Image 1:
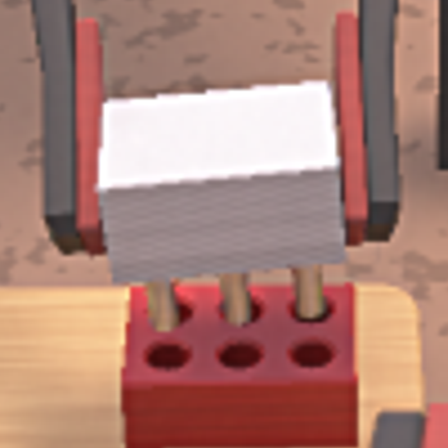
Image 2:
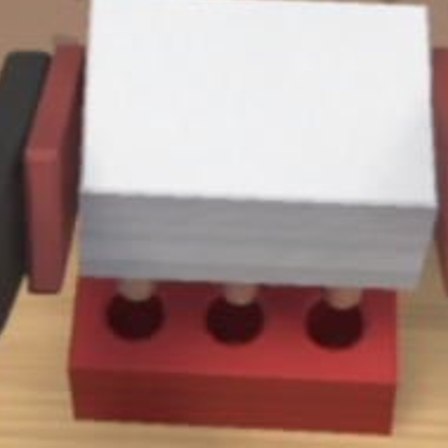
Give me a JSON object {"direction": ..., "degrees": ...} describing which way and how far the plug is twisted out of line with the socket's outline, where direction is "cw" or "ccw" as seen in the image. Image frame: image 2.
{"direction": "ccw", "degrees": 3}
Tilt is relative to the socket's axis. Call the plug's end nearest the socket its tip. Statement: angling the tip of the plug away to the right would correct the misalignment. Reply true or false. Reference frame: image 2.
true
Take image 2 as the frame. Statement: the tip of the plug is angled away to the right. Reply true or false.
false
